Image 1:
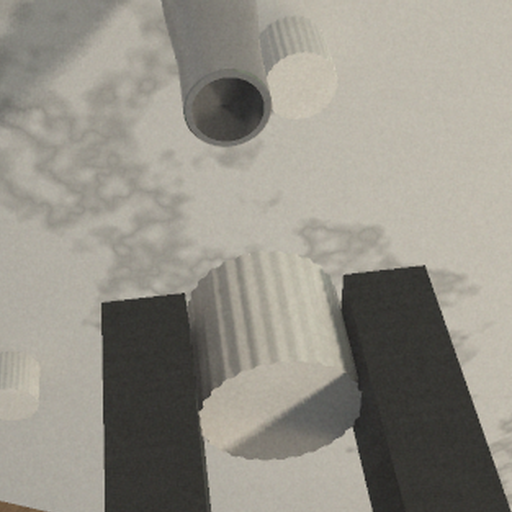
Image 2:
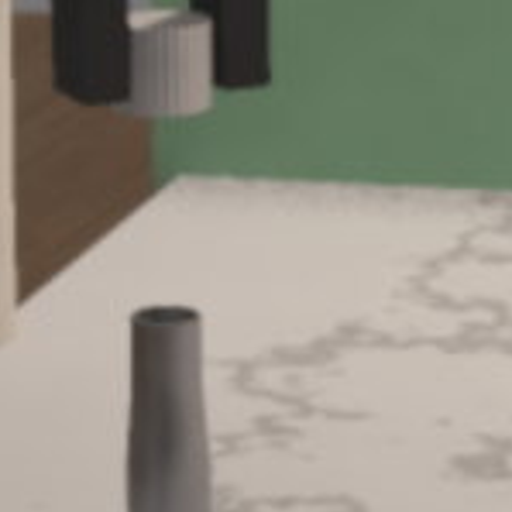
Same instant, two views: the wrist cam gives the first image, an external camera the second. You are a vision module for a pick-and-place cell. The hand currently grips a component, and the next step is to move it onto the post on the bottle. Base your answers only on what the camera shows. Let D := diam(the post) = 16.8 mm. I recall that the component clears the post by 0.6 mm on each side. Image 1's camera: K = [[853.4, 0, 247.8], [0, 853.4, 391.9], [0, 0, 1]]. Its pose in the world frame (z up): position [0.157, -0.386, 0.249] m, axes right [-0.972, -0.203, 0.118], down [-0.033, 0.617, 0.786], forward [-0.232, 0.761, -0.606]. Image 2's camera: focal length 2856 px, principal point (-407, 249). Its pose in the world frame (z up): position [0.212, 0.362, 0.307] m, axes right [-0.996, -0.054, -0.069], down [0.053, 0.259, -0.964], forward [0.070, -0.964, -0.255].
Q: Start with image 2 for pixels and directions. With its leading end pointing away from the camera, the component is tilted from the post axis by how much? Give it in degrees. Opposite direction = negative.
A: -0.1

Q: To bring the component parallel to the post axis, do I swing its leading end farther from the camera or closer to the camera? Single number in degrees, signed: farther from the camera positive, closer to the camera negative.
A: 0.1
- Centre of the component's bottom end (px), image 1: (261, 306)
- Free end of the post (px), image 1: (228, 110)
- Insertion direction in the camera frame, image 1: [-0.12, -0.79, 0.61]
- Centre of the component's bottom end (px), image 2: (161, 106)
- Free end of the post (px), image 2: (165, 314)
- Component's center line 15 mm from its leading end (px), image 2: (160, 42)
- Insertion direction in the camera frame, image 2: [0.07, 0.96, 0.26]
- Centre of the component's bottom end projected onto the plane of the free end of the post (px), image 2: (165, 315)
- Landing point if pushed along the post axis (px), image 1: (227, 111)

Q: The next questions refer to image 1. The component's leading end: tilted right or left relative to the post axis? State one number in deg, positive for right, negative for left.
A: -0.1
